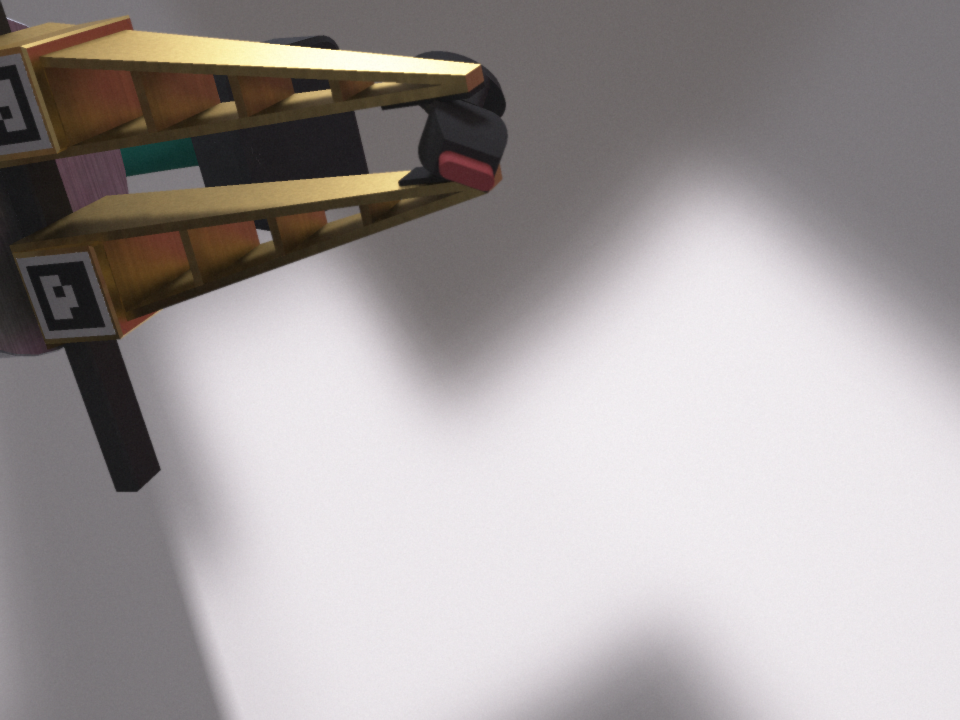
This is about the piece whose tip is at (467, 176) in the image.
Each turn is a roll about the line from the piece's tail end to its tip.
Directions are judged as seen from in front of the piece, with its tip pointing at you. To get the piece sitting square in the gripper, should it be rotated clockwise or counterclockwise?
counterclockwise
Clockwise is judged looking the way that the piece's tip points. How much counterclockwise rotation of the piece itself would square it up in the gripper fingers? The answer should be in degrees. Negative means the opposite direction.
-31
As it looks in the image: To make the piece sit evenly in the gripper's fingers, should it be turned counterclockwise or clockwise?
counterclockwise
